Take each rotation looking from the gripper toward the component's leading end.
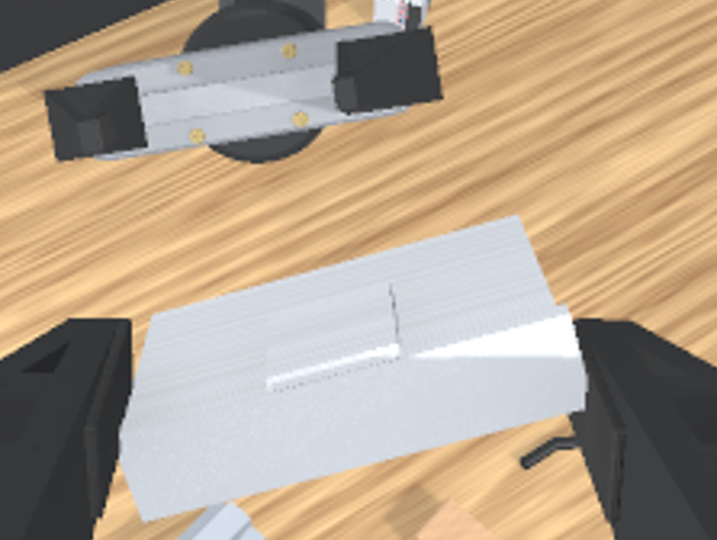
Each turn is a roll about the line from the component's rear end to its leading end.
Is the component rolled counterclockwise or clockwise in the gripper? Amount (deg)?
17° counterclockwise
